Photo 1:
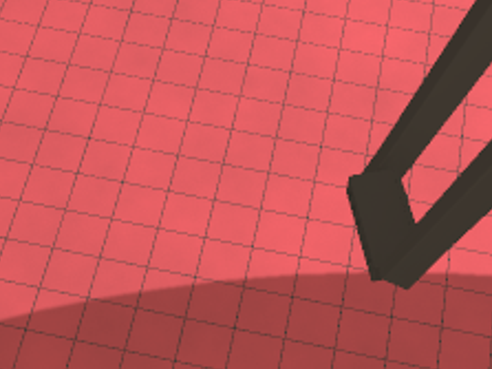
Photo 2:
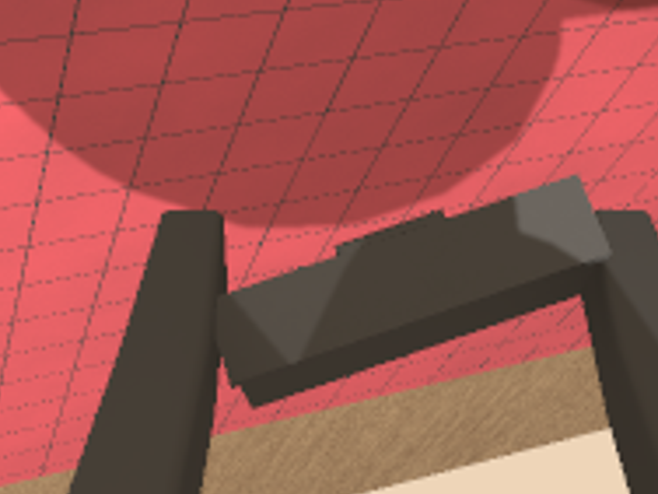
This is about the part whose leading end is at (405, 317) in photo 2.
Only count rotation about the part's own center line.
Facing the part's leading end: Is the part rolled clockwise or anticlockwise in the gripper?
Clockwise
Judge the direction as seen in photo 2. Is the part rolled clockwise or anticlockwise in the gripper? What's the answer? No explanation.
Anticlockwise
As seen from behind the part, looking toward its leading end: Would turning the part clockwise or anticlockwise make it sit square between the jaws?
Clockwise
